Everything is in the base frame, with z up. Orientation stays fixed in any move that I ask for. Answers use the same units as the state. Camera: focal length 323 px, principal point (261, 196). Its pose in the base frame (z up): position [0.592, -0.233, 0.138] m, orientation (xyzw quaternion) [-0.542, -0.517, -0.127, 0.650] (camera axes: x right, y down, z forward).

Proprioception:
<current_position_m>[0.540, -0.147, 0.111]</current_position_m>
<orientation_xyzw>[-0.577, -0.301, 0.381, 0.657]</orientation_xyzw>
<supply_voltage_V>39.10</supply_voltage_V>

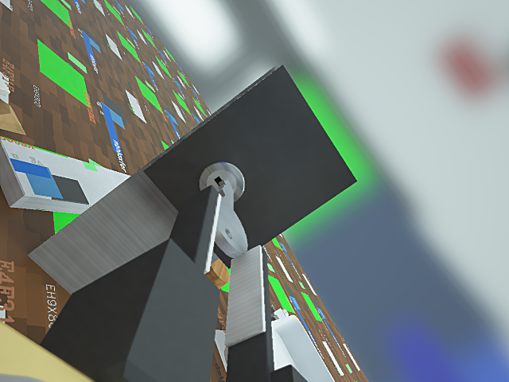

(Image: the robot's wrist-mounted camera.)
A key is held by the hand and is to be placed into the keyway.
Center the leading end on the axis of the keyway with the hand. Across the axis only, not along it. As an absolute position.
[0.541, -0.146, 0.107]
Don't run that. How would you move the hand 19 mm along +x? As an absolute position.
[0.559, -0.147, 0.111]
